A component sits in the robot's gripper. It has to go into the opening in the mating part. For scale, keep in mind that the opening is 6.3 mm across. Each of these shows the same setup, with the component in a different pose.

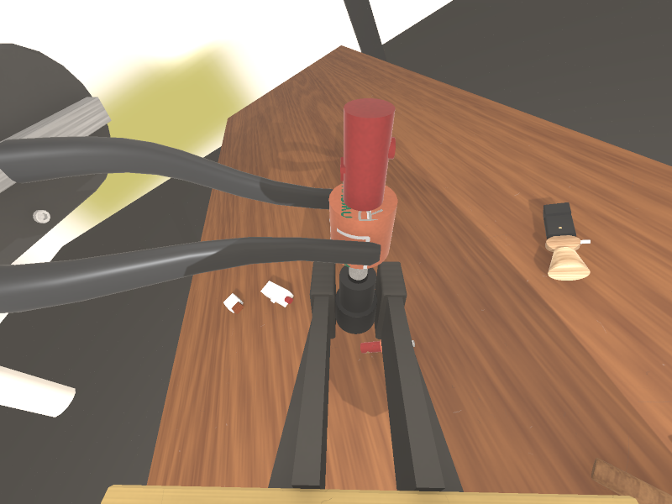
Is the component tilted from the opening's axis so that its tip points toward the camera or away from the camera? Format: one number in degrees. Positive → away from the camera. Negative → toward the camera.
0

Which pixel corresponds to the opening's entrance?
(357, 275)

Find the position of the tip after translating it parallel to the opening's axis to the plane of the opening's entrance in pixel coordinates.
(357, 275)

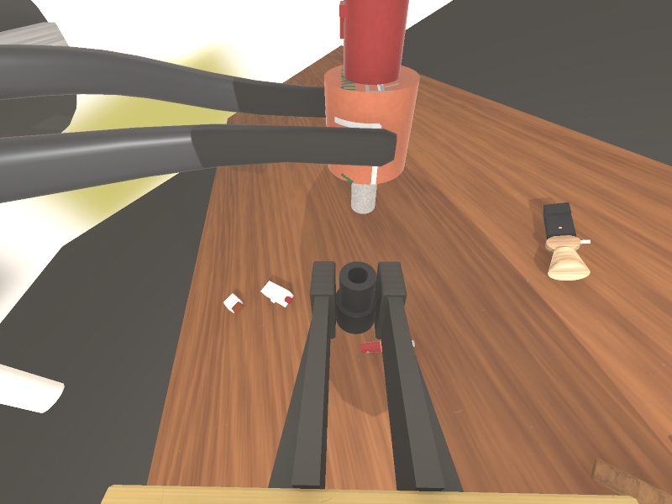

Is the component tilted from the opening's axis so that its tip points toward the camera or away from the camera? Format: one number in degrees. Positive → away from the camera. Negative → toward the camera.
0

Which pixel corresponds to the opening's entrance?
(357, 275)

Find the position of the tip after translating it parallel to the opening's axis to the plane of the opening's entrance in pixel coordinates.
(358, 275)

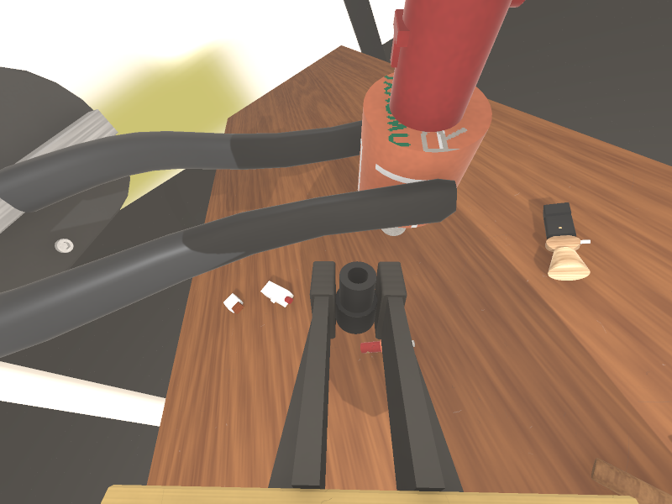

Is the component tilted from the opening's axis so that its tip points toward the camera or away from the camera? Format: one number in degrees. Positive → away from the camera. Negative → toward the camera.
16

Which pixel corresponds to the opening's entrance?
(357, 275)

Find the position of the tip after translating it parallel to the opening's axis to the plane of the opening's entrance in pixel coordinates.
(379, 299)
